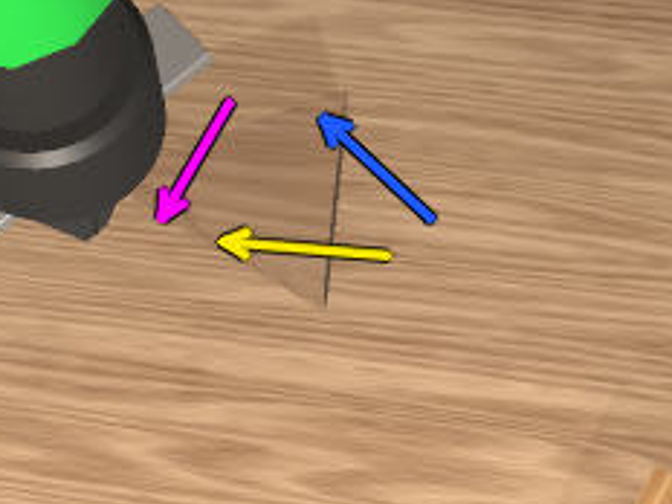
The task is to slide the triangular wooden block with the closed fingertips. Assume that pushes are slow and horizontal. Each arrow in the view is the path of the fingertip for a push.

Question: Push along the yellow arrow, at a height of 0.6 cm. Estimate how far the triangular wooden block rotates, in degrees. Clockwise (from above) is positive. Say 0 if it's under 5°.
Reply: 54
